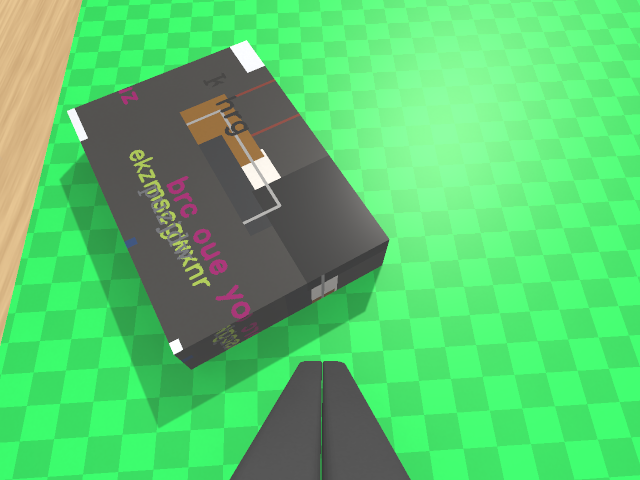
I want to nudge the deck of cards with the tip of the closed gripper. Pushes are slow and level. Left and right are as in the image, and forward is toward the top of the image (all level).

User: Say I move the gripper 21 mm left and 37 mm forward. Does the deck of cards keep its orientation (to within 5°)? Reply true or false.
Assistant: true
